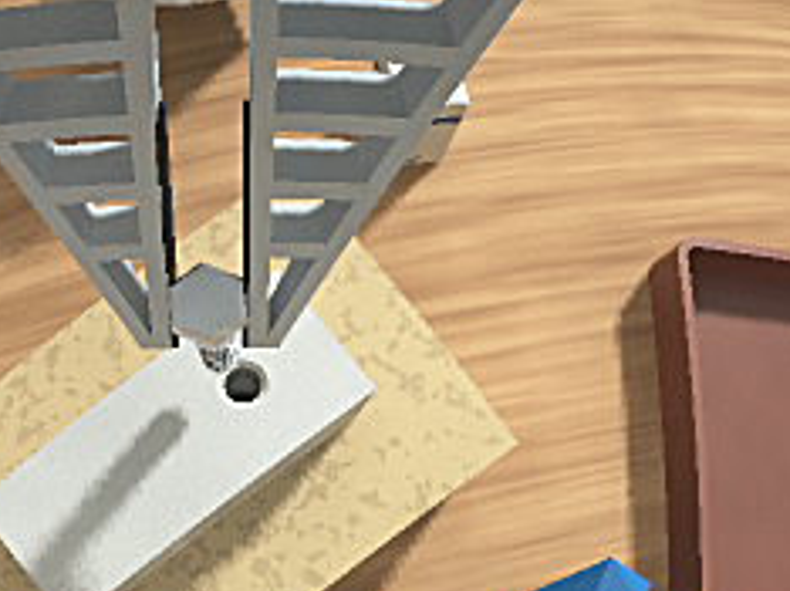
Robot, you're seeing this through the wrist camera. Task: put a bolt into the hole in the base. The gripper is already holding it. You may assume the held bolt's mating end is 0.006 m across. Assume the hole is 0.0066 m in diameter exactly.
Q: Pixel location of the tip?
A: [220, 355]
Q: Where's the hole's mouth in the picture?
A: [242, 384]
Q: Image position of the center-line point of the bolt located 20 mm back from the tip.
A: [213, 329]
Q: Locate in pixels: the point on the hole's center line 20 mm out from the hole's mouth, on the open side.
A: [243, 356]
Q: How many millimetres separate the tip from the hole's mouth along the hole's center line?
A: Hard to tell from nearly end-on: roughly 1 to 18 mm. A look from the side would settle it.
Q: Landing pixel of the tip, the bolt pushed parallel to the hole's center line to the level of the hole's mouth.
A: [221, 368]
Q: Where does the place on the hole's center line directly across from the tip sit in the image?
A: [242, 372]
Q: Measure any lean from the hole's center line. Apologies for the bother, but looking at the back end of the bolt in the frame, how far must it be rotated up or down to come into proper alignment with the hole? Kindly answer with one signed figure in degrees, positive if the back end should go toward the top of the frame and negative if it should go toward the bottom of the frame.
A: +3°
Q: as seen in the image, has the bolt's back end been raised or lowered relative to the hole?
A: it's been lowered.
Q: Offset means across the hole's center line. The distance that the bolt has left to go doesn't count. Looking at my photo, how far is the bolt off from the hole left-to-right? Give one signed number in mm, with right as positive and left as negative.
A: -4 mm
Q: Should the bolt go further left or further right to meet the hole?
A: right
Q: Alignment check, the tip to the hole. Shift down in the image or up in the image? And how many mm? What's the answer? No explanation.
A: 3 mm down
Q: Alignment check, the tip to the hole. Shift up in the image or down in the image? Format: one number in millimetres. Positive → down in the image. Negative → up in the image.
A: +3
